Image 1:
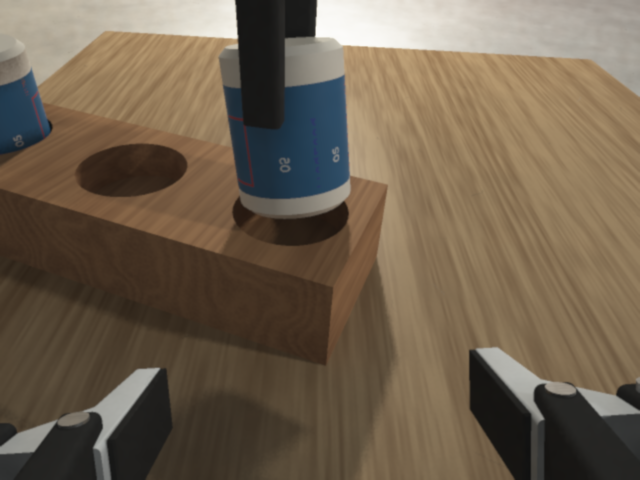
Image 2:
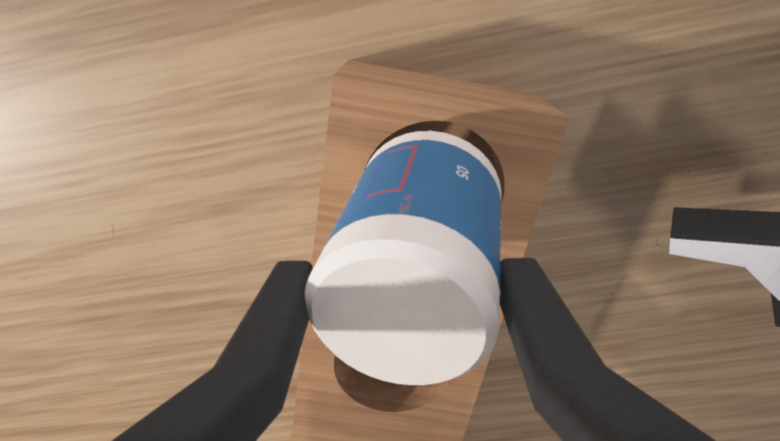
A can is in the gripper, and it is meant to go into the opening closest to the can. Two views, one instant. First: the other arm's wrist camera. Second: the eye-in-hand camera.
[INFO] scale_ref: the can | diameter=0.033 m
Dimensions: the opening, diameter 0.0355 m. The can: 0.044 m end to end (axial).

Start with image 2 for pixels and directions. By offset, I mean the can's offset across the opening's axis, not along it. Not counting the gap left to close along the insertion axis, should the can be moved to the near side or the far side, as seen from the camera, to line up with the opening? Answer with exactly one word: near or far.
far
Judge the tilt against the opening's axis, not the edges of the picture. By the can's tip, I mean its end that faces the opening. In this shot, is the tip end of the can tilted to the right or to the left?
It's tilted to the right.
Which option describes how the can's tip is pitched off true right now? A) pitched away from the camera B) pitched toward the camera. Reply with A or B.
B
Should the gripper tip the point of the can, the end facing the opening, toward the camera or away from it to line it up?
Away from it
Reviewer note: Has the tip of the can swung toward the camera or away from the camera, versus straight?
The tip has swung 7° toward the camera.
